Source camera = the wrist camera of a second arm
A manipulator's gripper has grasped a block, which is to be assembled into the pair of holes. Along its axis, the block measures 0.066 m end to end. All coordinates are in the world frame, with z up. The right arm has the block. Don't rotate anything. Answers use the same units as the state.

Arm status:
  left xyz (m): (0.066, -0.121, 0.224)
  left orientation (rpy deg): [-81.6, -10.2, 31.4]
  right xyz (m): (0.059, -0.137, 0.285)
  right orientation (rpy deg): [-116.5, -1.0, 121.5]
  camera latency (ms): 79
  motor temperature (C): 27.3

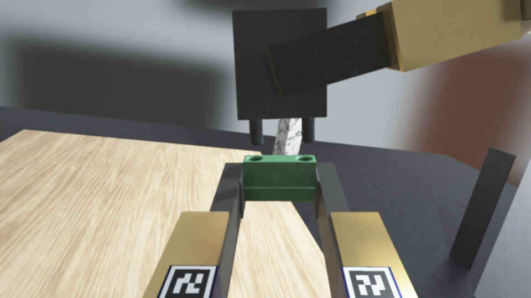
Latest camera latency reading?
79 ms
